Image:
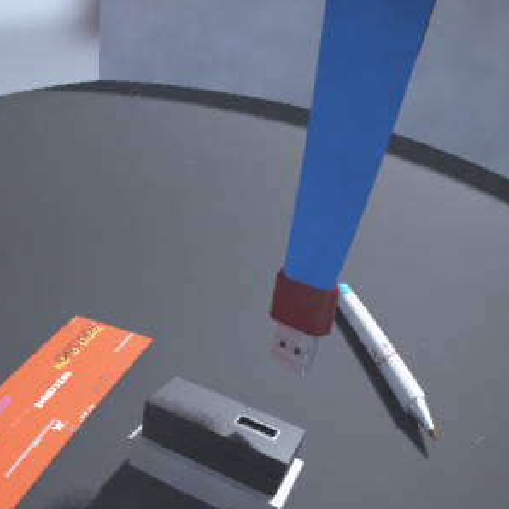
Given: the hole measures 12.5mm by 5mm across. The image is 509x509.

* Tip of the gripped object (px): (290, 364)
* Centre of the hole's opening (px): (257, 427)
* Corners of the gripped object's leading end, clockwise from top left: (270, 358), (280, 355), (311, 371), (302, 375)
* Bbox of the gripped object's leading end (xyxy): [270, 355, 311, 375]
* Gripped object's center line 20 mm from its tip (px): (305, 297)
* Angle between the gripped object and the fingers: 8 degrees
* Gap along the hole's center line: 21.3 mm
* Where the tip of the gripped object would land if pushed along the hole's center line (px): (272, 424)
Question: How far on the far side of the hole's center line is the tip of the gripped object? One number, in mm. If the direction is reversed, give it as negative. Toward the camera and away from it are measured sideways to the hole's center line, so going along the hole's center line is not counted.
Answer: +3.5
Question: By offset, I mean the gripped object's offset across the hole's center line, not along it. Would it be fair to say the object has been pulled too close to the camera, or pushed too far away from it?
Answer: pushed
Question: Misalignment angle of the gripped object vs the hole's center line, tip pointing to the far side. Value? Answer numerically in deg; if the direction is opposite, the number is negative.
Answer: -3
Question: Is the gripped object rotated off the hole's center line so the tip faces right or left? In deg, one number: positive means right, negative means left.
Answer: +4
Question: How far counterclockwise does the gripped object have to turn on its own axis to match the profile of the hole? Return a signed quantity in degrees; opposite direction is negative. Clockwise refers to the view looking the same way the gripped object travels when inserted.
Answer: +23
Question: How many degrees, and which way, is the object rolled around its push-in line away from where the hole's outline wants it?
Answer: 23° clockwise.
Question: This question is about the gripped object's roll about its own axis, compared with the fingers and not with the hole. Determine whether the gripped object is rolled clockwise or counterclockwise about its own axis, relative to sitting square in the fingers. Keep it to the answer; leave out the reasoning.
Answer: Clockwise
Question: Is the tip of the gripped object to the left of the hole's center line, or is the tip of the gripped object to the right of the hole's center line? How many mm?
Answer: Right, 4.1 mm
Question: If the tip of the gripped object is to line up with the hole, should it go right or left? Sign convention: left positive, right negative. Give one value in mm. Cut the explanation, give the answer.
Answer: +4.1
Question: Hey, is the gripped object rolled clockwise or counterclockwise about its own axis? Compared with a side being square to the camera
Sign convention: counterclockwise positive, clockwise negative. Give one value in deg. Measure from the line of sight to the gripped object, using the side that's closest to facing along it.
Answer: -34
